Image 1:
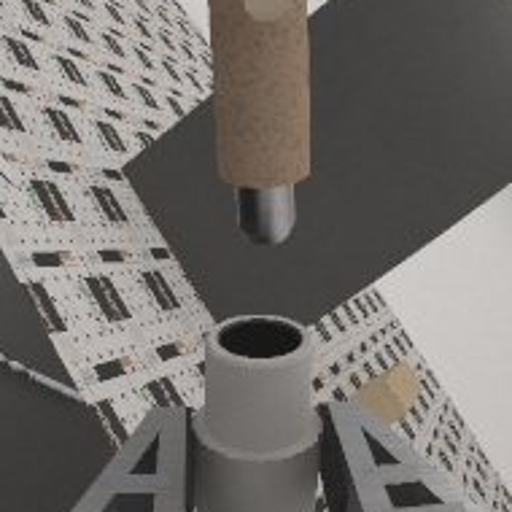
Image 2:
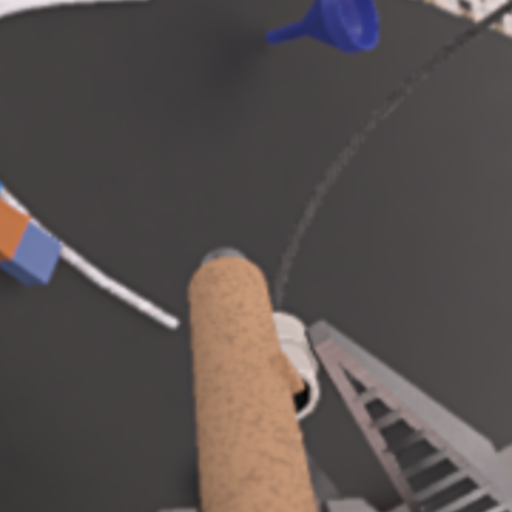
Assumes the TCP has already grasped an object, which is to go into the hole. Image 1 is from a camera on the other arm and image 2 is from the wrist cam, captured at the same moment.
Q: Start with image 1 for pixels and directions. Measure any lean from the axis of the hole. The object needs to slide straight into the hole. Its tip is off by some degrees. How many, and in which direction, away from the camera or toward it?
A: 6.6 degrees, away from the camera.
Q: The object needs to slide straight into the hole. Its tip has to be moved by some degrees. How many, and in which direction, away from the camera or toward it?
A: 6.6 degrees, toward the camera.
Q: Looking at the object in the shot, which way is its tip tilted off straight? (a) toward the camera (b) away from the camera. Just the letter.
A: b
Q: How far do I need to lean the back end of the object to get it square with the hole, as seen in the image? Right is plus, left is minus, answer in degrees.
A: 2.3°
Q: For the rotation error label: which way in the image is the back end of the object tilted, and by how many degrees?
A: Left, 2.3°
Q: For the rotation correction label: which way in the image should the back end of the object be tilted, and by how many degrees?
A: Right, 2.3°
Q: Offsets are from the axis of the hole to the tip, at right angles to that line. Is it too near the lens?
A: No
